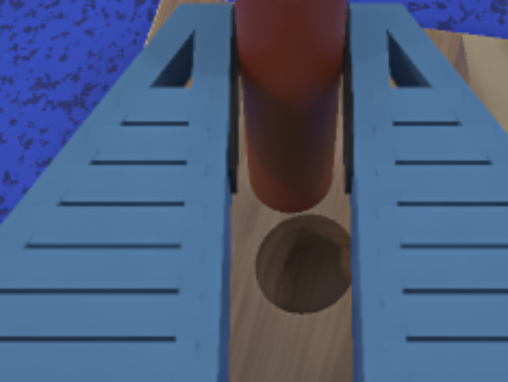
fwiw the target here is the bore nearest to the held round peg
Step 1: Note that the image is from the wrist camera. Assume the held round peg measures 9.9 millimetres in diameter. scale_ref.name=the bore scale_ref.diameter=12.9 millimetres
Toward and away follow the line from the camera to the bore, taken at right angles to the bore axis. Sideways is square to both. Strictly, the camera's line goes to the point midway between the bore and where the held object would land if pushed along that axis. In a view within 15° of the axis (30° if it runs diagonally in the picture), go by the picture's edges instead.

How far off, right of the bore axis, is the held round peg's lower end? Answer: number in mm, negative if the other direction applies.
3.9
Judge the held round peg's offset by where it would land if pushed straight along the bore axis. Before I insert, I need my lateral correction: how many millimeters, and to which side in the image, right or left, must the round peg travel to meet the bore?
3.9 mm, left
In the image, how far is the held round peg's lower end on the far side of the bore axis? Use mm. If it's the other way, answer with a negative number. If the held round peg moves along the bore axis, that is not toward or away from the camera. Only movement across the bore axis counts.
5.5
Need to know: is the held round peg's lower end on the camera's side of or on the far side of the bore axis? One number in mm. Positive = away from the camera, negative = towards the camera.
5.5
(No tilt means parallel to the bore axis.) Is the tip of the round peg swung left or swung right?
It's swung left.
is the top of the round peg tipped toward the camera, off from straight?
yes
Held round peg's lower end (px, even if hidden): (290, 175)
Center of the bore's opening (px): (305, 263)
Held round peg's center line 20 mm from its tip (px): (290, 101)
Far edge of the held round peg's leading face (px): (273, 145)
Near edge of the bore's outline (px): (330, 306)
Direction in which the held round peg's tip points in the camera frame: [0.00, 0.47, 0.88]
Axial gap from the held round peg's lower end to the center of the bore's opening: 11.8 mm
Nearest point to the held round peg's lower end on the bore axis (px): (284, 230)
